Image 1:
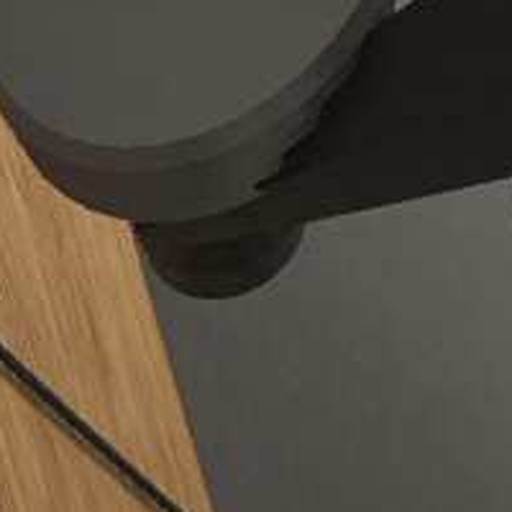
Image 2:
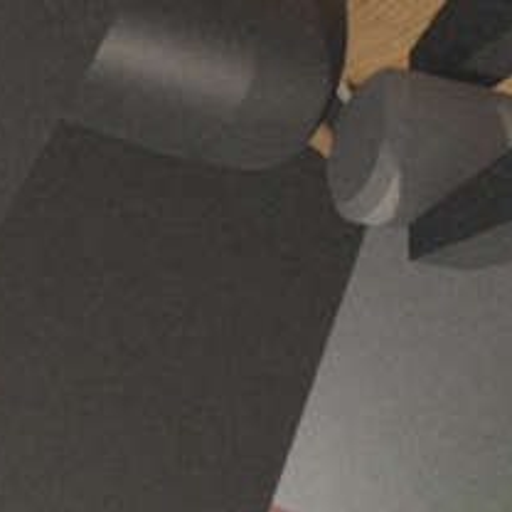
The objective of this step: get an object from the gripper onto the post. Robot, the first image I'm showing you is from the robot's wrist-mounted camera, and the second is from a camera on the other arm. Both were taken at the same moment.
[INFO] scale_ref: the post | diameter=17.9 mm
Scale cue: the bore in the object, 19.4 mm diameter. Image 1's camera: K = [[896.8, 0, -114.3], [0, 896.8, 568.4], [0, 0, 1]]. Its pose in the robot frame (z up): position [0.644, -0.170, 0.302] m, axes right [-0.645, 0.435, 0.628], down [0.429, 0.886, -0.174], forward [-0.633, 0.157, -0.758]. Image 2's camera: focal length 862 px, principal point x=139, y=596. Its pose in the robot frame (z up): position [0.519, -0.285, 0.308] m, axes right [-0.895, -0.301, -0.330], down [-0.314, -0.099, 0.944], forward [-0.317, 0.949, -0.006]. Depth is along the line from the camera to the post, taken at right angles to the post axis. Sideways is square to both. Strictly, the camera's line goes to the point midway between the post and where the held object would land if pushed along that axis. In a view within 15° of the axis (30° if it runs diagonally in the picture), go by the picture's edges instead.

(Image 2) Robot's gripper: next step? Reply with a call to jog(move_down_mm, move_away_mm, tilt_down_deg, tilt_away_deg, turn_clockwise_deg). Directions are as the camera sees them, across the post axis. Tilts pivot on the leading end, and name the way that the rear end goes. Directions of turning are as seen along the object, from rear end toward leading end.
jog(7.1, -13.6, 1, 21, 0)
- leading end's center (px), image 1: x=222, y=222
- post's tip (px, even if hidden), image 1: x=282, y=133
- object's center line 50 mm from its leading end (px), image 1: x=191, y=71
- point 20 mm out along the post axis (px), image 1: x=275, y=125
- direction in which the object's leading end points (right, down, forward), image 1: [0.41, 0.00, 0.91]
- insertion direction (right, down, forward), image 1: [0.42, -0.35, 0.84]
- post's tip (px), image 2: x=354, y=143
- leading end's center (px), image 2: x=274, y=63
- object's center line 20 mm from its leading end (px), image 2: x=157, y=33
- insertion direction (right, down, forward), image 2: [0.95, 0.01, 0.30]
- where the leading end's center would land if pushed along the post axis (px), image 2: x=325, y=74
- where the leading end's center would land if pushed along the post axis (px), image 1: x=227, y=221

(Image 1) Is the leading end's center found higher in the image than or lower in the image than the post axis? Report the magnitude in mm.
lower, 14 mm

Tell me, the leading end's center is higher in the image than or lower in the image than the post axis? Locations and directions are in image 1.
lower
